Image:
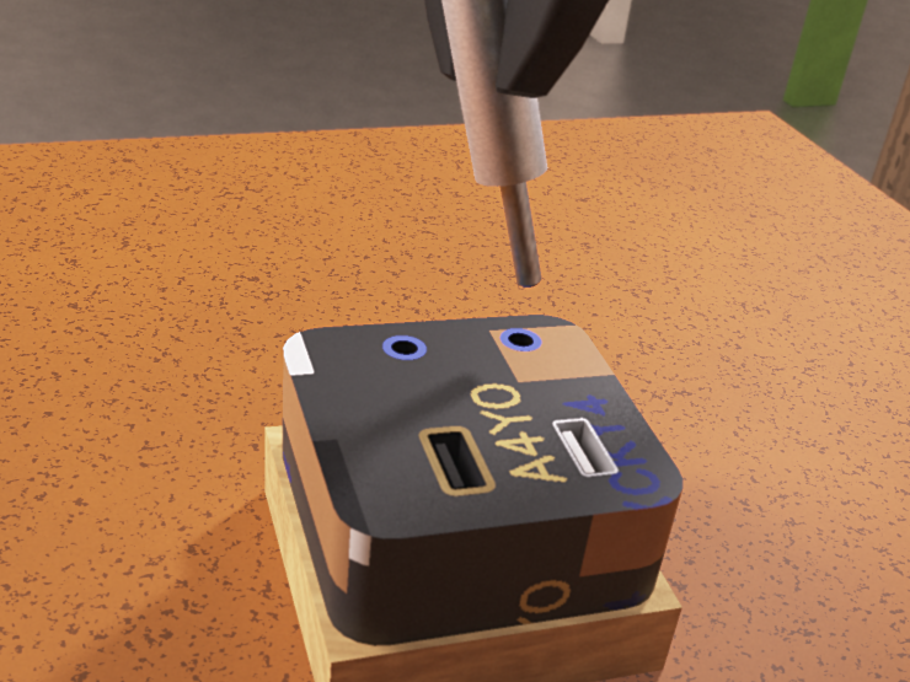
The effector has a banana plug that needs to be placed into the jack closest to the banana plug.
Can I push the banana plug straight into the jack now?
Not yet. Swing the banana plug's upper end 17.2° to the right and 4.3° toward the viewer, pivoting on its tip. Then guide it straight in.
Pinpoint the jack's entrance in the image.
(520, 339)
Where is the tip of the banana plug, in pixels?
(529, 283)
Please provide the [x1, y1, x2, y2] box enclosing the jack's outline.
[507, 332, 533, 347]
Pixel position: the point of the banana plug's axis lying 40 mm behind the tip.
(485, 20)
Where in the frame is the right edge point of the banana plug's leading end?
(538, 282)
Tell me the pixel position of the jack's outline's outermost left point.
(507, 337)
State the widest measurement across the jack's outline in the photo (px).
26 px
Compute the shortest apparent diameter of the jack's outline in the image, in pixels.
14 px
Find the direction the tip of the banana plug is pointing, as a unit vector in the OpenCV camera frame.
[0.16, 0.84, 0.52]
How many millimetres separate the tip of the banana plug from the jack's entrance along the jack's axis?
10 mm
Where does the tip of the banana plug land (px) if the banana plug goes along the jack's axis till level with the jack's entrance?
(520, 339)
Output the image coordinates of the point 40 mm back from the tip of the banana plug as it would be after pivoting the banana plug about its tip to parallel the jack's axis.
(570, 26)
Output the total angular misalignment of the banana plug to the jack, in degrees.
17.7°
